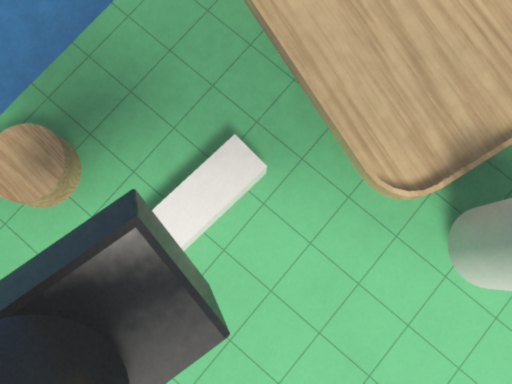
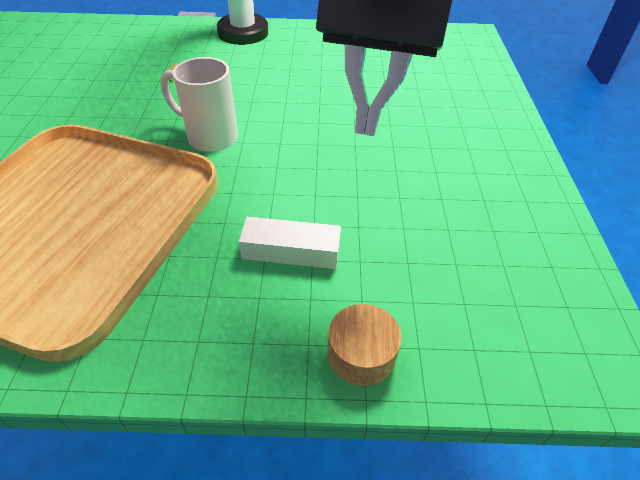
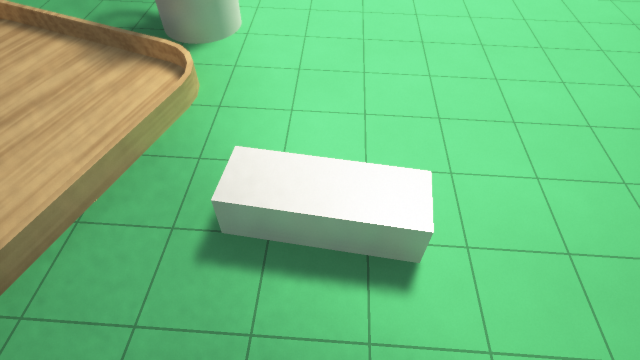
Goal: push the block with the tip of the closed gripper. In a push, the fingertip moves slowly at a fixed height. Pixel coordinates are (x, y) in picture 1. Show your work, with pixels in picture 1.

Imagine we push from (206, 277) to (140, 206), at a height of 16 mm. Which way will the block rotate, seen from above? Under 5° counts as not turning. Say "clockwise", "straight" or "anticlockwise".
Center of mass: (205, 196)
Looking along the push, its line passes 43 mm left of the center of mass.
Pushing on the left turns it clockwise.
Answer: clockwise
